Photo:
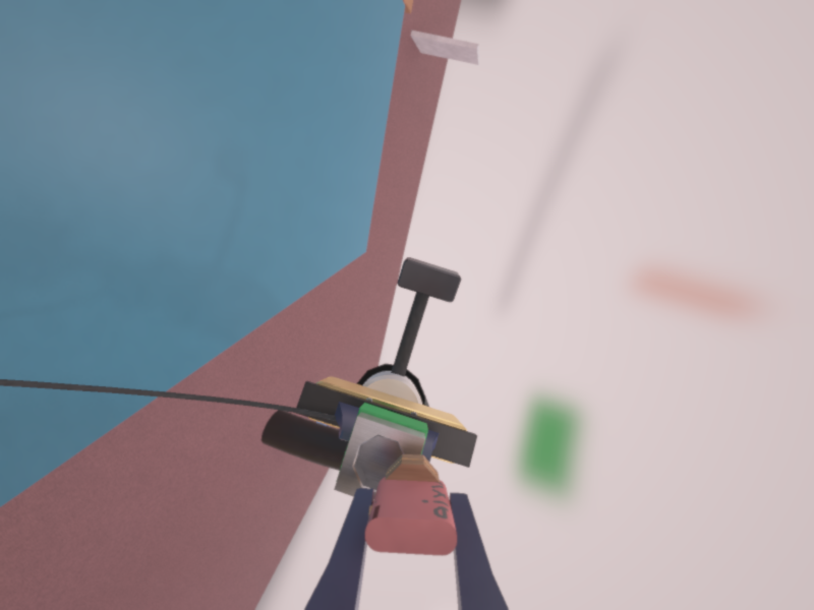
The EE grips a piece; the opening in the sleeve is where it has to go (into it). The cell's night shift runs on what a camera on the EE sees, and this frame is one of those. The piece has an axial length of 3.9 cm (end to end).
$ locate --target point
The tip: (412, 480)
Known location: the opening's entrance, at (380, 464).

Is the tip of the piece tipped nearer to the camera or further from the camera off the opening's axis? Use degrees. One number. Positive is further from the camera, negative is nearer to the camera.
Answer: -1

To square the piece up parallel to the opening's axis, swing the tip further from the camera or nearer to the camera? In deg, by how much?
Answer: 1° further

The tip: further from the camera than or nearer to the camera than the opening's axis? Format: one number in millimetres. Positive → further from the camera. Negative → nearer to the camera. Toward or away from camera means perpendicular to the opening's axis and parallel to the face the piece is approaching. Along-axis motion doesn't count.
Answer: 2.1

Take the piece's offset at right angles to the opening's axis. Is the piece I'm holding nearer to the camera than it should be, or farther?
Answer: It's farther than it should be.

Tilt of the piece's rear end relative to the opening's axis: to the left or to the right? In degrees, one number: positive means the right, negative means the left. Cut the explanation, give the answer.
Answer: 0

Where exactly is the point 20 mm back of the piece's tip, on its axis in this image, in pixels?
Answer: (411, 504)

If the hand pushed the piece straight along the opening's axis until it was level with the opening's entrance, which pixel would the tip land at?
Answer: (412, 475)

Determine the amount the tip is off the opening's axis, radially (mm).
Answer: 15.9
